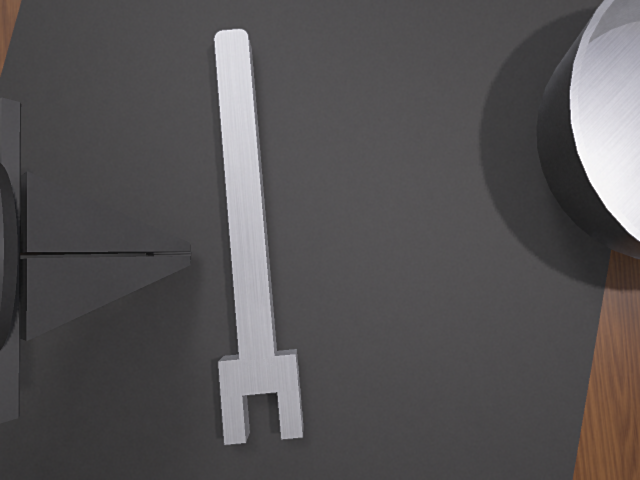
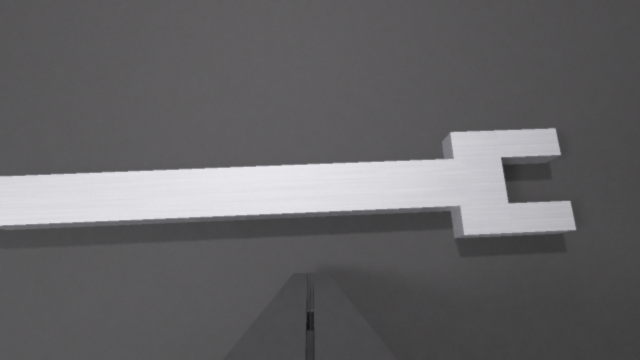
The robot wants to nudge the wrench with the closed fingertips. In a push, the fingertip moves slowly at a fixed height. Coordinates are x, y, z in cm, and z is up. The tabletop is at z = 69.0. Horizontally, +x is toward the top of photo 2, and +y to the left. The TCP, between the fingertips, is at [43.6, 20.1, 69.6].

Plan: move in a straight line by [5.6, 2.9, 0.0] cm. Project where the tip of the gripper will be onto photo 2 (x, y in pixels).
[237, 135]

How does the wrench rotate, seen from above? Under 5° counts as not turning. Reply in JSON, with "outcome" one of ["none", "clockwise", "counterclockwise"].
{"outcome": "clockwise"}
